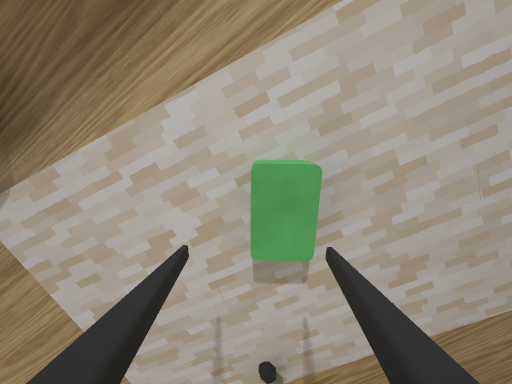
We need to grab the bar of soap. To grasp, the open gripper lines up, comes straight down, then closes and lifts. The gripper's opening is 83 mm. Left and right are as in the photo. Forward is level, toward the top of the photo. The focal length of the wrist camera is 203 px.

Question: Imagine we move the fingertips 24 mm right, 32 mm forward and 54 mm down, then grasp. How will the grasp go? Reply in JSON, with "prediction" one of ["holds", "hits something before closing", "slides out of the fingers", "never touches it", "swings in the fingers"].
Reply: {"prediction": "holds"}

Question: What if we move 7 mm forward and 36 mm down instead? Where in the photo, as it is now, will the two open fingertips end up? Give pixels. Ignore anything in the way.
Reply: (203, 216) and (311, 218)

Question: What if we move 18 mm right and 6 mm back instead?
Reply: (218, 259) and (354, 261)
